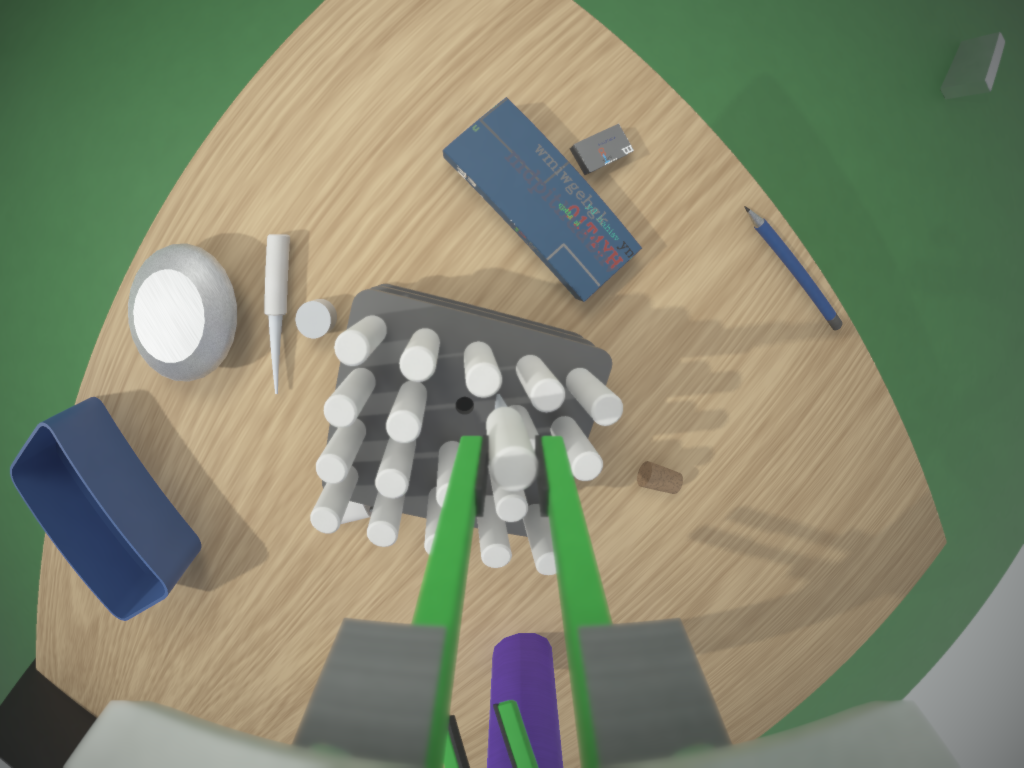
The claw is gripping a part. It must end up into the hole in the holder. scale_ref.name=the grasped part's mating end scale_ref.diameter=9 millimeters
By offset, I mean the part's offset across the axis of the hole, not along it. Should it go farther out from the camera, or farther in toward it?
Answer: Farther out from the camera, 3.5 mm.

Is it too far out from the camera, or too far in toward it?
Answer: Too far in toward the camera, 3.5 mm.

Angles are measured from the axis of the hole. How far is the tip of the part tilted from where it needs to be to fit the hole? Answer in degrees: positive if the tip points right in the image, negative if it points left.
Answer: +2°

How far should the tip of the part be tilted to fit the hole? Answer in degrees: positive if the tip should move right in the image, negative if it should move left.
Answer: -2°

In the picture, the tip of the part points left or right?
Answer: right

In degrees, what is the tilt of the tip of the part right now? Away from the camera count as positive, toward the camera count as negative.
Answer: +4°

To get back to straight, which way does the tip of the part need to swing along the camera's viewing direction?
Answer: Toward the camera

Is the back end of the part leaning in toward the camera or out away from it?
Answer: toward

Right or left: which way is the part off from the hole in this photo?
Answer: It's off to the right.

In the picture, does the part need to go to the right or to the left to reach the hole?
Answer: It needs to go to the left.

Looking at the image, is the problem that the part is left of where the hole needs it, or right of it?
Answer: It's right of it.
